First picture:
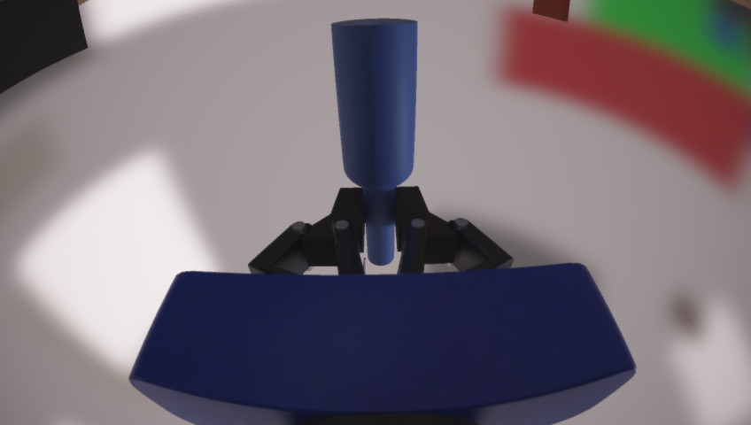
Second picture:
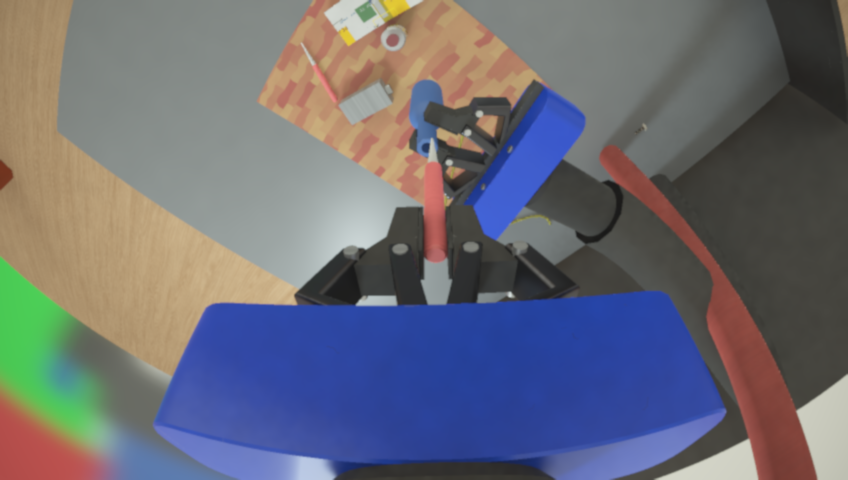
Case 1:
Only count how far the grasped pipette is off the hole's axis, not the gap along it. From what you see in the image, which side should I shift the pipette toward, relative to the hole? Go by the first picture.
The right
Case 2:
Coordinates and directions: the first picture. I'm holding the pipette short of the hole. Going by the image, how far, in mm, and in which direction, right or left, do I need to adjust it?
7.7 mm, right
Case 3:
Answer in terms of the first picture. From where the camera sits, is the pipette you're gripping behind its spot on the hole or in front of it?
Behind
